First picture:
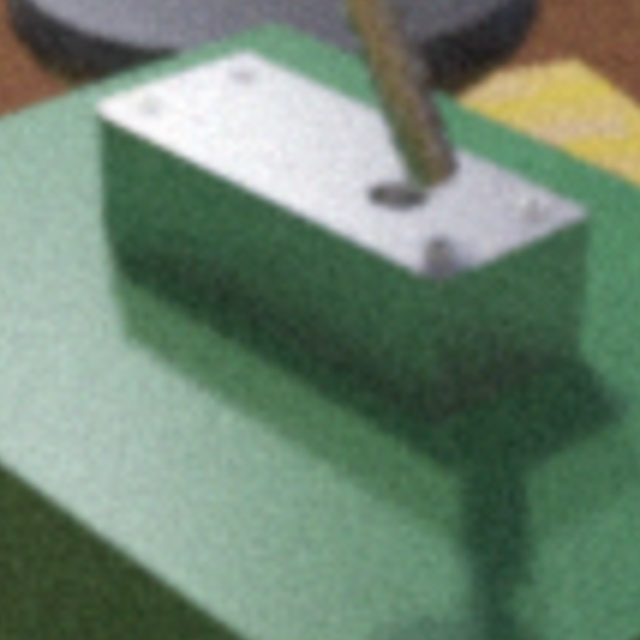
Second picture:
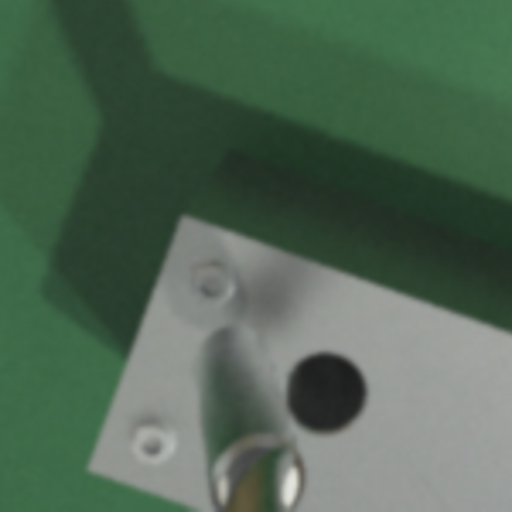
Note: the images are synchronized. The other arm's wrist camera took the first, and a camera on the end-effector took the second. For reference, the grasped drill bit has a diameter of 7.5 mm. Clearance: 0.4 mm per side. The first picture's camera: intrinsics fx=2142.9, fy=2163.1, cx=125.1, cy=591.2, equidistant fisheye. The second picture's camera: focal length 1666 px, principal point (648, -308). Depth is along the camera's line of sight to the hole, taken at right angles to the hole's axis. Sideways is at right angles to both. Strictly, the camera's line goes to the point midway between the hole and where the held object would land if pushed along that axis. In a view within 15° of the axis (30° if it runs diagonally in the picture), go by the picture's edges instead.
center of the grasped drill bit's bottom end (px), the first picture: (433, 180)
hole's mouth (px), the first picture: (397, 195)
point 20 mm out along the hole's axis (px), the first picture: (400, 57)
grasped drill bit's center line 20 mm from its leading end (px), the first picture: (386, 43)
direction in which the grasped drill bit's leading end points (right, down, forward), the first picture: [0.36, 0.76, 0.55]
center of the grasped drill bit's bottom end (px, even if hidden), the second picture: (231, 362)
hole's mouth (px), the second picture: (324, 394)
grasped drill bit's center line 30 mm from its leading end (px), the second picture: (253, 463)
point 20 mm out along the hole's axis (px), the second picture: (287, 494)
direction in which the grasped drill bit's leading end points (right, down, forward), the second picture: [-0.30, 0.10, 0.95]
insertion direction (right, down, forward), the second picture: [-0.02, -0.05, 1.00]
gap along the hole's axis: 6.9 mm
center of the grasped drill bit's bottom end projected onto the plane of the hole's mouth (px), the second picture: (246, 332)
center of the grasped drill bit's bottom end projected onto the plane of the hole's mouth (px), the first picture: (432, 228)
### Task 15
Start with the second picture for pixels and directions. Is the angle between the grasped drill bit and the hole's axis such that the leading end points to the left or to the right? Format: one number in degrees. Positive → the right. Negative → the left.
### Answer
-11.4
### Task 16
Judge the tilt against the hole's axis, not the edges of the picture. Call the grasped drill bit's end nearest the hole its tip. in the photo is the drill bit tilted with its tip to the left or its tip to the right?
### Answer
left
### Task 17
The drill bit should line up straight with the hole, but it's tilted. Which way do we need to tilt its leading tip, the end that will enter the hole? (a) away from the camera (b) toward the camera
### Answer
b
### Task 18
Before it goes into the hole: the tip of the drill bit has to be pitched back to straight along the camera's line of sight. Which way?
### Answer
Toward the lens
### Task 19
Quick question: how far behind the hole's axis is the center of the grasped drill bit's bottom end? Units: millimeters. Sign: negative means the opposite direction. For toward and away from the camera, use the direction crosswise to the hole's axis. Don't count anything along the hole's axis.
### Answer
-2.8
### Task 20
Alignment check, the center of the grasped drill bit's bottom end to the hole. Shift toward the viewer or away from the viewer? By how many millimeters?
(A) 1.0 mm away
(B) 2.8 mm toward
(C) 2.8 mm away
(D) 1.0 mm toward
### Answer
C
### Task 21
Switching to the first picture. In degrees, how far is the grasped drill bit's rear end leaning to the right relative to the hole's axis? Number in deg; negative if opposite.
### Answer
-18.4
